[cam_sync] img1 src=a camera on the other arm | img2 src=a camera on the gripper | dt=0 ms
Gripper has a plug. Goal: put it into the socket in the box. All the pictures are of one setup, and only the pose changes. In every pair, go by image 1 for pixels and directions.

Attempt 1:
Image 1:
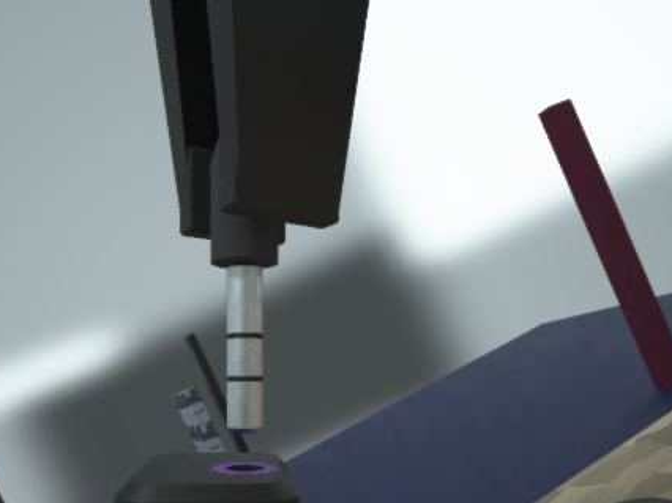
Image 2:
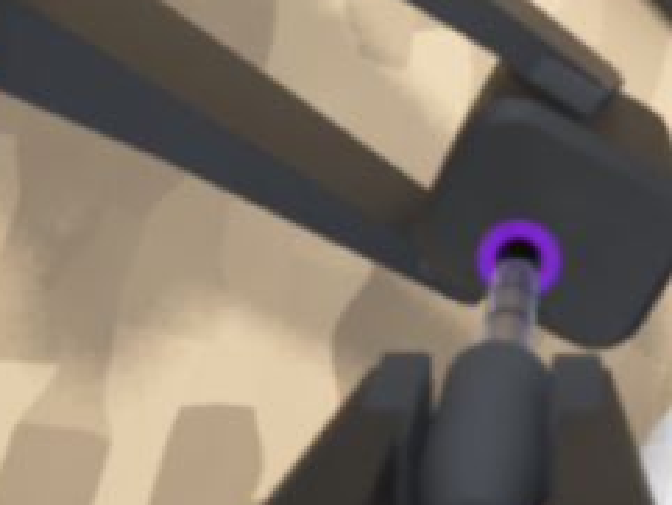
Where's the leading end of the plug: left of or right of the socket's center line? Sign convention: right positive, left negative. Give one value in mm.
0

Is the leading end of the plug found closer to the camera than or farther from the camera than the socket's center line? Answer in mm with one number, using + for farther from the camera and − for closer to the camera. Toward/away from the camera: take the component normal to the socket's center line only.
0

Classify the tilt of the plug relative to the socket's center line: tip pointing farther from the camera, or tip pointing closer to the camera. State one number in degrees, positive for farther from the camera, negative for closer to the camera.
0.0
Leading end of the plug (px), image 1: (244, 432)
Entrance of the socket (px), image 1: (245, 468)

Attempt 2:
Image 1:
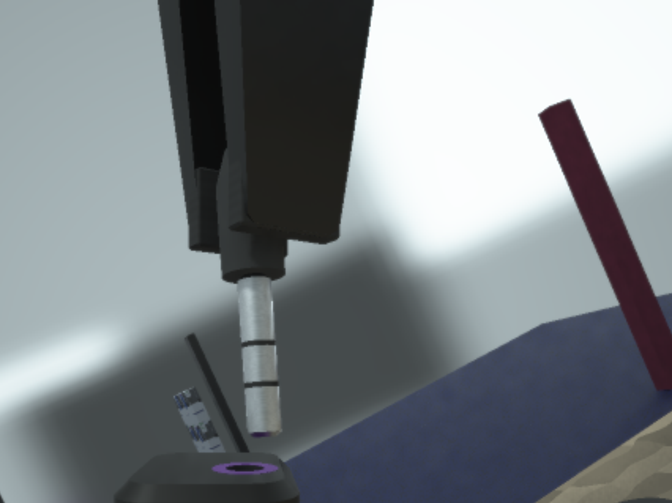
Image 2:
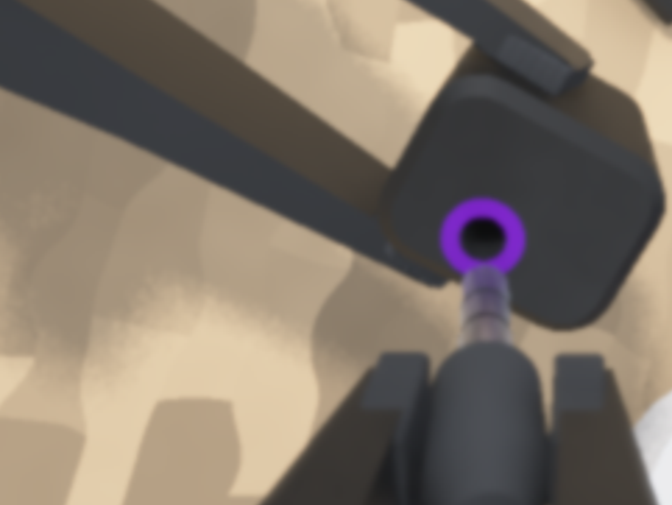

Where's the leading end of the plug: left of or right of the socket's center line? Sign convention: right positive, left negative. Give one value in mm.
4

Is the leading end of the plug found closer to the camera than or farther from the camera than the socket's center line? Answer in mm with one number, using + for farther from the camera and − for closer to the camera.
3

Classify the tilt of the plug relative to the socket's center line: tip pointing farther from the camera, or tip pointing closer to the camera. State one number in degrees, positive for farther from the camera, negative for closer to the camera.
-4.6
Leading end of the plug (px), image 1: (265, 436)
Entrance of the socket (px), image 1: (245, 468)

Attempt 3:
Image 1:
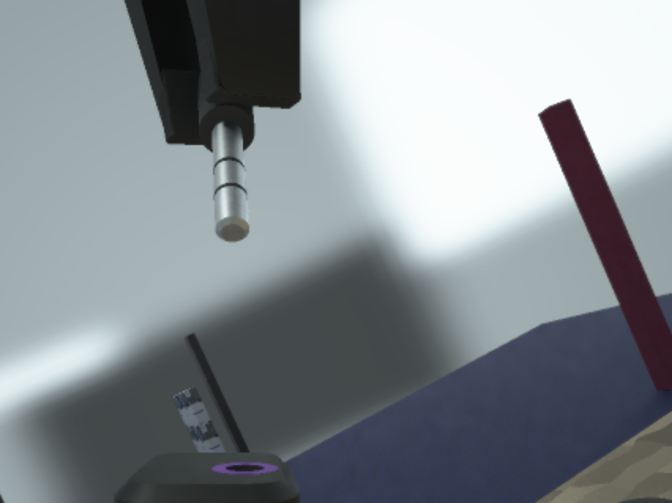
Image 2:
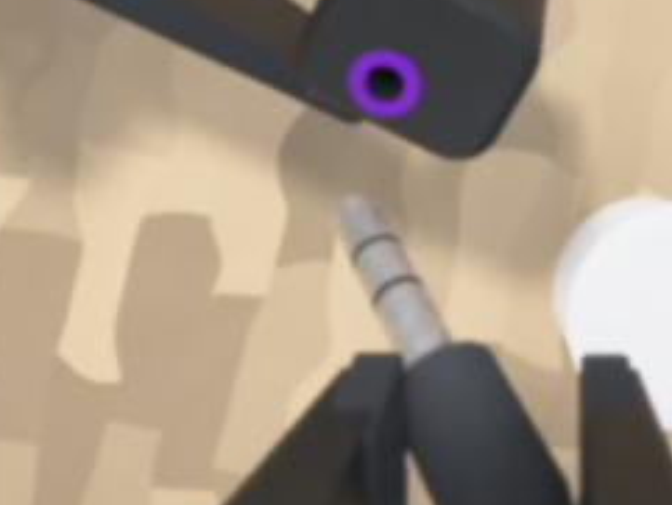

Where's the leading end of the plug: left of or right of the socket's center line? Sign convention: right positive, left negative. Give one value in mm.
-2

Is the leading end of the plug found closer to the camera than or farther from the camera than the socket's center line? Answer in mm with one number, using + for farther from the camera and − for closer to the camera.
4

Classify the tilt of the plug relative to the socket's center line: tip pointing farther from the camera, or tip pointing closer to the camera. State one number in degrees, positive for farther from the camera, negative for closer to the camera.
-31.7
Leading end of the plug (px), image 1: (232, 233)
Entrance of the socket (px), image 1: (245, 468)

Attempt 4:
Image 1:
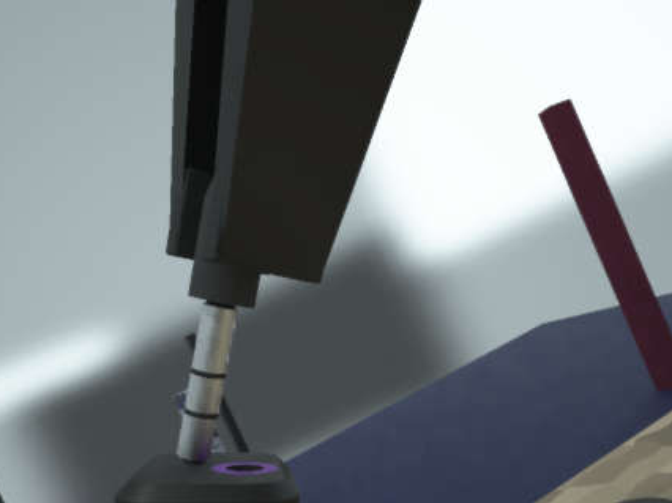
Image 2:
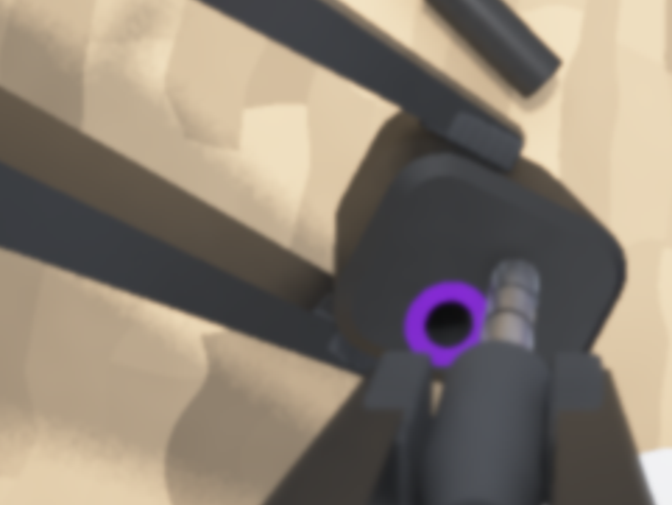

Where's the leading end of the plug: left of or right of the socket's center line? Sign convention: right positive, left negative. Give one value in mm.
-10

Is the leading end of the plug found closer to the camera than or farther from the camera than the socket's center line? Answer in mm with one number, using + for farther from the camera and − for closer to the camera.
6

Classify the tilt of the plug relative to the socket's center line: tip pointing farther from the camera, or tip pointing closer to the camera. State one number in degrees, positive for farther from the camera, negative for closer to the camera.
10.4
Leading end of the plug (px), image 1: (192, 459)
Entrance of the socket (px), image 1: (245, 468)

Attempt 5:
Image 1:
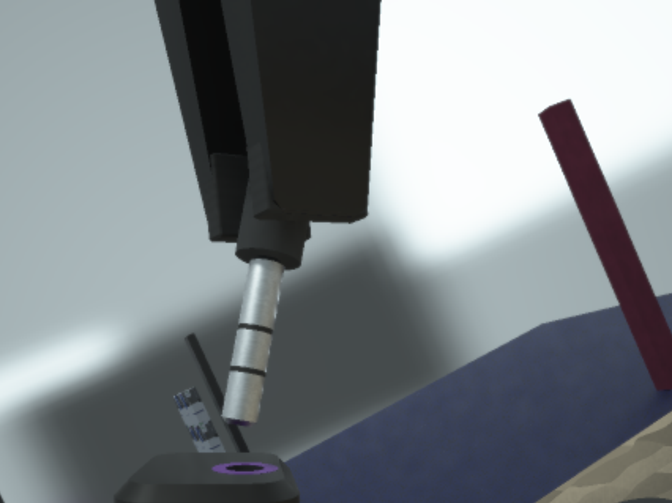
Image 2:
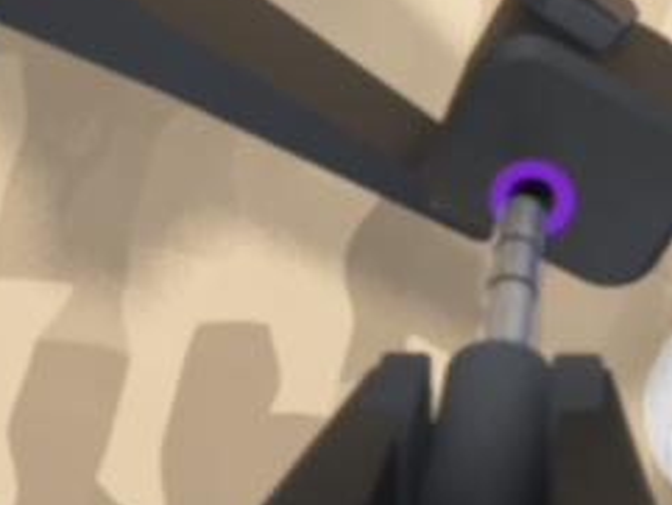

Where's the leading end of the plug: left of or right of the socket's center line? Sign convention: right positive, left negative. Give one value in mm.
-1

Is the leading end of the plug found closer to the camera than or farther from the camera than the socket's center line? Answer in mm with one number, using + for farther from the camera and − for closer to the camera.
-2

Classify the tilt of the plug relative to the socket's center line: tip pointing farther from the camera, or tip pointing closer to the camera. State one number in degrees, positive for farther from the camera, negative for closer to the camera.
-4.5
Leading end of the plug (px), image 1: (238, 424)
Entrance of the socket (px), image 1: (245, 468)
